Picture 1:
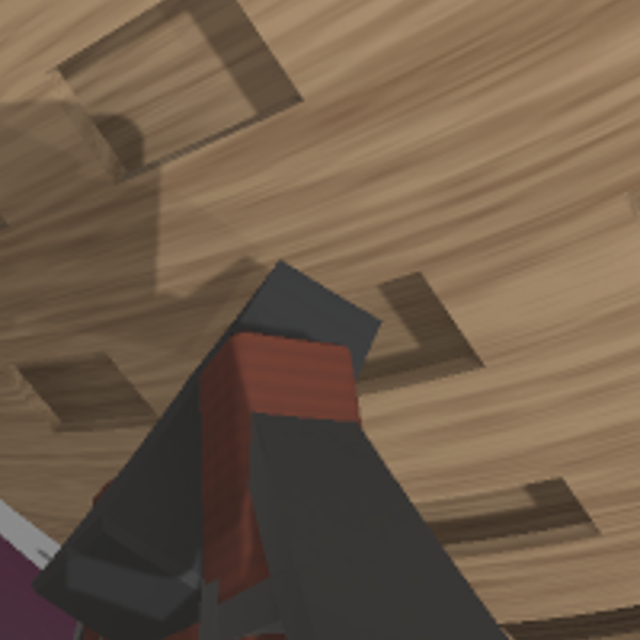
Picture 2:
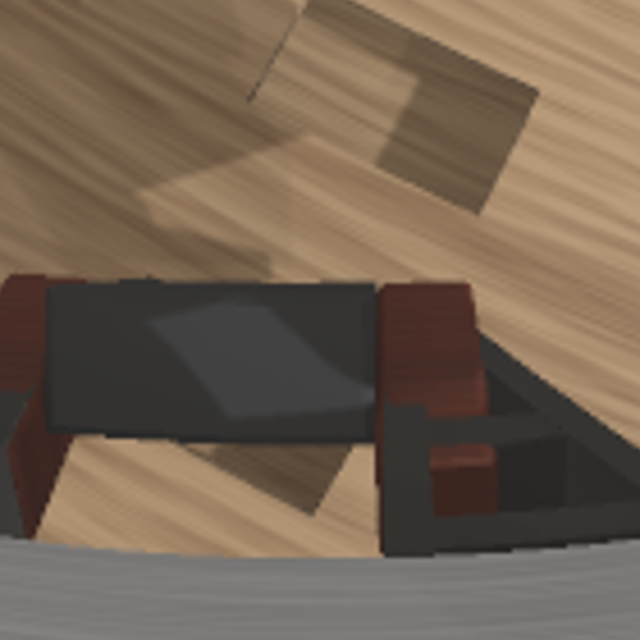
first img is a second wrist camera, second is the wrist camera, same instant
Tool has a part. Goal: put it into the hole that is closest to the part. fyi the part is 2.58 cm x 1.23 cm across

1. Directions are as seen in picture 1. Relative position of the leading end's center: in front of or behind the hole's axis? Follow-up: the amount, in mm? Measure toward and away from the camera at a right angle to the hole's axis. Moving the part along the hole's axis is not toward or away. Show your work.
Leading end at (280, 348), hole at (347, 349)
Gap along the axis ≈ 8.9 mm
Pushed straight in, it lands at (308, 298)
Its miss has a component of 31.0 px toward the viewer
Scale that way ≈ 5.47 px/mm
Offset = 31.0 / 5.47 = 5.7 mm
So: 5.7 mm in front

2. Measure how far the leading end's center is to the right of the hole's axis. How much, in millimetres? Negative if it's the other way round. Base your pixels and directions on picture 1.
-7.1

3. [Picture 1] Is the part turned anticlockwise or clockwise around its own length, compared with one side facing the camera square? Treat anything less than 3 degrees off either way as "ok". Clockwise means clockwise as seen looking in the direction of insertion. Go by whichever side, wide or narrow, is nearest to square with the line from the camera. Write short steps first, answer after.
Across its leading end, its midline runs from (240, 323) to (320, 372)
Square to the camera, that would run from (238, 326) to (322, 369)
So it's rolled about 7° clockwise
So: Clockwise

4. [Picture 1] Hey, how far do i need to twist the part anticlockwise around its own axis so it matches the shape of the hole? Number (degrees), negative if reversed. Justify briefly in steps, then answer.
Across its leading end, its midline runs from (240, 323) to (320, 372)
Matched to the hole, that would run from (254, 314) to (305, 379)
So it's rolled about 29° anticlockwise
So: -29
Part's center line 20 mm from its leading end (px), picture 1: (199, 479)
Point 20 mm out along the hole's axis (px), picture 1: (286, 471)
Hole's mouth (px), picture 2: (228, 397)
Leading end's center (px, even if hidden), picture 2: (256, 337)
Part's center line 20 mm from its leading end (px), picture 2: (231, 353)
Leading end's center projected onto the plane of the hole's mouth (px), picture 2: (265, 331)
